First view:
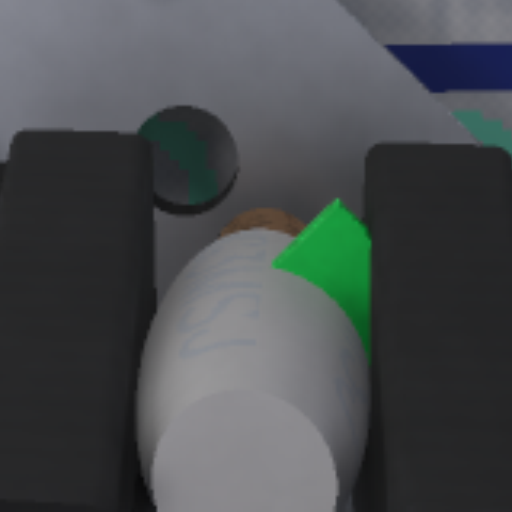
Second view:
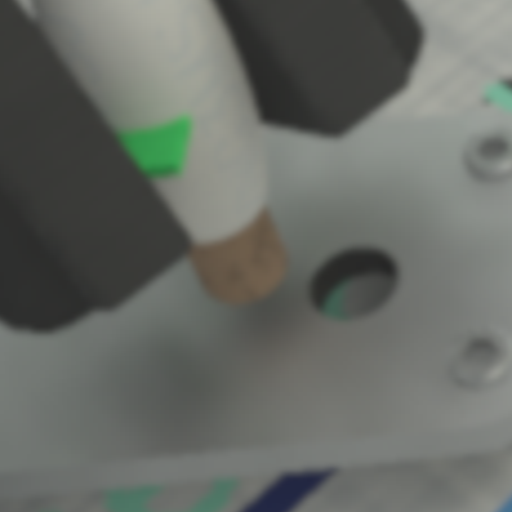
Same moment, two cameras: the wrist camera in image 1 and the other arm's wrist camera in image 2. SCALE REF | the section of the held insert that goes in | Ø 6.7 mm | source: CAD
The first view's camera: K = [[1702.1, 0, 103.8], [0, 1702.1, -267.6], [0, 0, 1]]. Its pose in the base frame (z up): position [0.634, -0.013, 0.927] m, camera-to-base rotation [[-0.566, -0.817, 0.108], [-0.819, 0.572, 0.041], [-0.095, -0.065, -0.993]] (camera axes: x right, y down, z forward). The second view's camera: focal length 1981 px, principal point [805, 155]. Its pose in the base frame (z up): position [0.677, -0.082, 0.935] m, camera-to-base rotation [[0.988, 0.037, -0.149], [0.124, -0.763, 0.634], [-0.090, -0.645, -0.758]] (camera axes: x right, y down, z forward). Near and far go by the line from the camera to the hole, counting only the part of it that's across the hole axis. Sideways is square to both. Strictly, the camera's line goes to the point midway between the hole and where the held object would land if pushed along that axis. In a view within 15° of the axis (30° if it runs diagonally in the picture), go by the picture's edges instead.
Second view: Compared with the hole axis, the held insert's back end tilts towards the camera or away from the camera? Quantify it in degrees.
2 degrees away
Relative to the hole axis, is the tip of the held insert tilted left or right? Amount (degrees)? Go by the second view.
1 degree left
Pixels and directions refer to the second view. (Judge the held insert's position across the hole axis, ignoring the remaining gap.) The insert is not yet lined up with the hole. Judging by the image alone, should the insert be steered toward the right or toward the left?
Toward the right
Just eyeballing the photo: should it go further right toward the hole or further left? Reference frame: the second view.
It should go further right.
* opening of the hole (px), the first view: [183, 160]
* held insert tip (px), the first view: [267, 260]
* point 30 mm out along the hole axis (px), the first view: [152, 279]
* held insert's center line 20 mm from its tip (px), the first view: [255, 370]
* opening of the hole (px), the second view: [354, 282]
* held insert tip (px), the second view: [245, 271]
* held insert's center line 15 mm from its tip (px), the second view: [181, 136]
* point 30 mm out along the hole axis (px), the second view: [233, 8]
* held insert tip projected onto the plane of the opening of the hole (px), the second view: [255, 290]
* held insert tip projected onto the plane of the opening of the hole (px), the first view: [267, 251]
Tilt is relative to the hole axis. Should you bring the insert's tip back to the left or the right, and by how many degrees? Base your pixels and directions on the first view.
The left, 2°
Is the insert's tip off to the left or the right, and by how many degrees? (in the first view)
The right, 2°
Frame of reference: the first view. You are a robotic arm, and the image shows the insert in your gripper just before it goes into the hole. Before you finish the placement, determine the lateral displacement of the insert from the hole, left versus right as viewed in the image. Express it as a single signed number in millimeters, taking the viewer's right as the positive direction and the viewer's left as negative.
+5 mm
